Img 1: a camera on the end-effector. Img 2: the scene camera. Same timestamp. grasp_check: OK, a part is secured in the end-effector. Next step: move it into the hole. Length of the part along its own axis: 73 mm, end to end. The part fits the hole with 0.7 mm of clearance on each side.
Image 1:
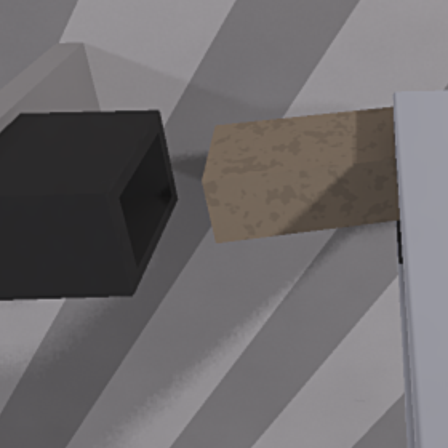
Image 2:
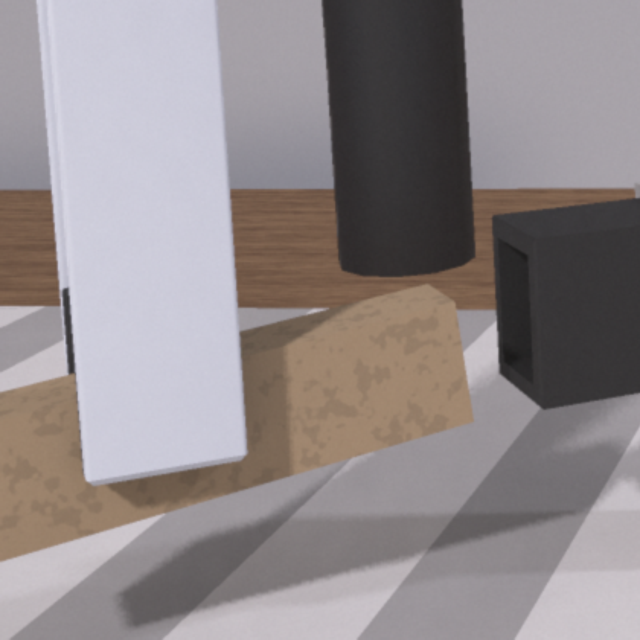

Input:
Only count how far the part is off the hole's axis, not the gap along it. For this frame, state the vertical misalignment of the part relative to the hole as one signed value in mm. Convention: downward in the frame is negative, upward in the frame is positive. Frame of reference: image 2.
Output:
-5 mm
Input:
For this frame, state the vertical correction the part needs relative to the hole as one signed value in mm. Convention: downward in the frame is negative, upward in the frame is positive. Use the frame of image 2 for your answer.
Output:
+5 mm
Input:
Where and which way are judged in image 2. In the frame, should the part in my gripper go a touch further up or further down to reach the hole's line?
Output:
up
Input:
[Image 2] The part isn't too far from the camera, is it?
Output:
Yes, it is.
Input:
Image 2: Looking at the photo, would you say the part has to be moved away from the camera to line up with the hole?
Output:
No
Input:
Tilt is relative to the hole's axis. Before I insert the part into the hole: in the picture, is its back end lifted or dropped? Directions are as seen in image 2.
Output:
Dropped
